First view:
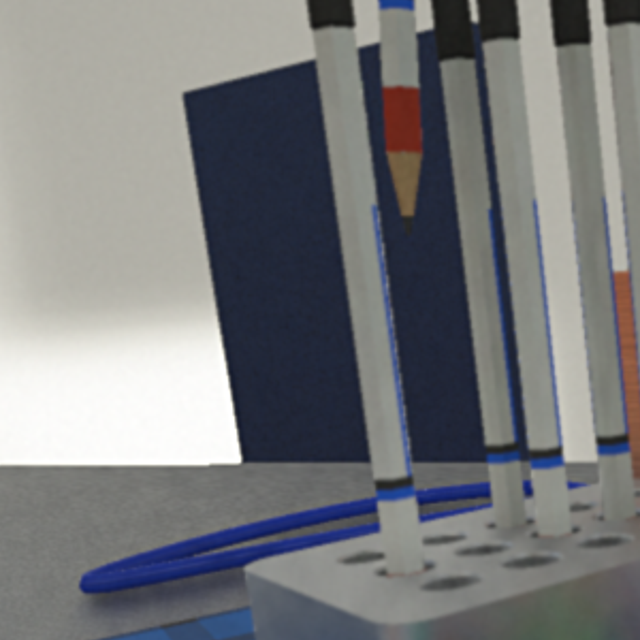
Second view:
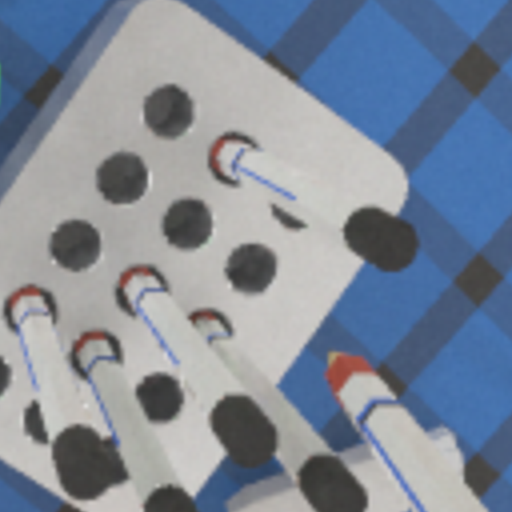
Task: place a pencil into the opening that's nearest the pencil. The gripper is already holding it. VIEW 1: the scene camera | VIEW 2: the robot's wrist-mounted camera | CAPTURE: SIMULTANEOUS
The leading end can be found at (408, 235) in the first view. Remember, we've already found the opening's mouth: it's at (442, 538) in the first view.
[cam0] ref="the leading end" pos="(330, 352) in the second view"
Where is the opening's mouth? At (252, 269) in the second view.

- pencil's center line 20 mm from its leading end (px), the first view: (403, 125)
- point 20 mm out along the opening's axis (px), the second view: (275, 289)
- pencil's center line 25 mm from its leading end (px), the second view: (360, 392)
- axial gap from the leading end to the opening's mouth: 59 mm
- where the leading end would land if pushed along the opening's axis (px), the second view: (253, 283)
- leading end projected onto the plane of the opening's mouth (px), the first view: (446, 535)

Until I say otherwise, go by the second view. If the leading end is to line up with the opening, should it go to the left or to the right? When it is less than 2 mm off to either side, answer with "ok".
ok

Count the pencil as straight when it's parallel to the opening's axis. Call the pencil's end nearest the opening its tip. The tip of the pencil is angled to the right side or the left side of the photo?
It is angled to the right side.

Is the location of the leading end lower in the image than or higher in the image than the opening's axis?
lower
